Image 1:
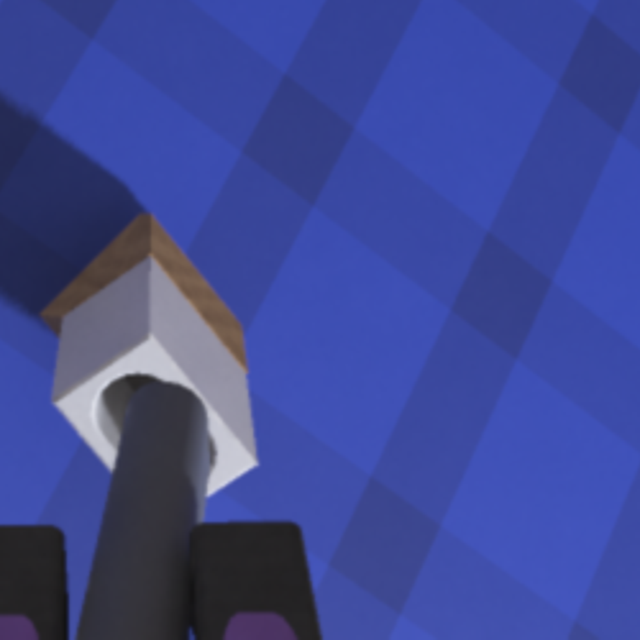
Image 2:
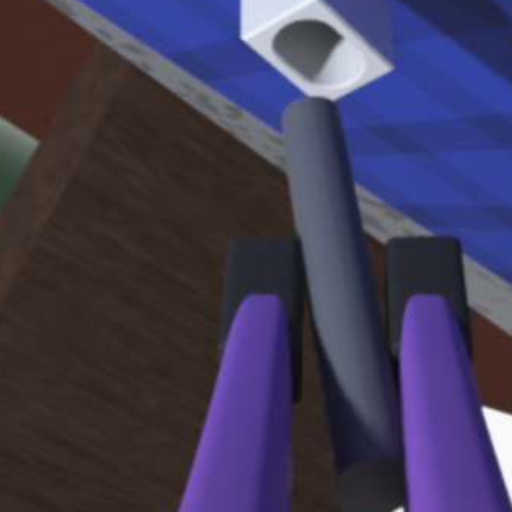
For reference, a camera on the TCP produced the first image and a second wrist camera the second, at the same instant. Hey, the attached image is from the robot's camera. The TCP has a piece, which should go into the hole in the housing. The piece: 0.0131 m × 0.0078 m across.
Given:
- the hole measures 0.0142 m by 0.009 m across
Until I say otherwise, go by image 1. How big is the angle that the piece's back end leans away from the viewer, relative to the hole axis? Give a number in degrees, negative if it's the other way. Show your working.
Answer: If it were straight, the piece would be seen about 29° from end-on
It's seen about 32° from end-on
Its back end leans 32 - 29 = 3° away from the viewer, so its tip points toward the viewer
=> 3

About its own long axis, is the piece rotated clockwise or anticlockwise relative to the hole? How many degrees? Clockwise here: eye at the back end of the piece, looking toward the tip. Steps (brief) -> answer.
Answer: Across its tip, its midline runs from (127, 440) to (209, 444)
Matched to the hole, that would run from (135, 461) to (200, 422)
So it's rolled about 36° clockwise
=> clockwise, 36 deg

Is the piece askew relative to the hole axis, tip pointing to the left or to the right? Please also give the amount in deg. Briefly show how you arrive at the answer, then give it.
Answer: Tip at (167, 442)
20 mm back along its center line: (146, 572)
If it were straight, that would be at (170, 562)
The difference has a component of 24.1 px to the left
At about 12.11 px/mm, that's 24.1 / 12.11 = 2.0 mm
Its back end leans asin(2.0 / 20) = 6° that way, so its tip points to the right
=> right, 6 deg

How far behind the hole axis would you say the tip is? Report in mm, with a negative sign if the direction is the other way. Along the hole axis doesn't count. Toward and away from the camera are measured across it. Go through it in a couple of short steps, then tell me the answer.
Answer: Image 1: tip at (167, 442), hole at (154, 433)
Image 2: tip at (311, 130), hole at (319, 55)
Let g be the gap along the axis, d the offset away from image 1's camera, and s the offset to the right in image 1
s ≈ 1.4 mm
In image 1 it looks 0.7 mm out along the axis: 0.48 g + 0.88 d - 0.01 s = 0.7
In image 2 it looks 10.0 mm out along the axis: 0.72 g - 0.69 d - 0.02 s = 10.0
Solving: g = 9.7 mm, d = -4.5 mm
=> -4.5

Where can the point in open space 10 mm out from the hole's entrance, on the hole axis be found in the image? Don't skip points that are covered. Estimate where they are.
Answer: (154, 484)

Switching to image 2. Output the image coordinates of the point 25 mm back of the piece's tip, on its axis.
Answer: (337, 280)

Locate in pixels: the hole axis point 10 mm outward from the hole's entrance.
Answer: (321, 110)

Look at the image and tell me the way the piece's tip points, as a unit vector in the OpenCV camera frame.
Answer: [-0.11, -0.72, 0.69]

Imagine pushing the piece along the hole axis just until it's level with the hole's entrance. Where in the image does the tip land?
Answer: (309, 77)

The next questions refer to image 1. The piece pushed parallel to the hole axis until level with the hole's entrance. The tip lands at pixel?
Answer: (167, 394)

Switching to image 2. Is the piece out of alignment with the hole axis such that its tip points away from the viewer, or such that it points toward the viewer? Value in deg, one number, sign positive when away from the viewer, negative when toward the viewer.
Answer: 3

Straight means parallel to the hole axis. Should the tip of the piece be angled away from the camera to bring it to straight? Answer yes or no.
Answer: no
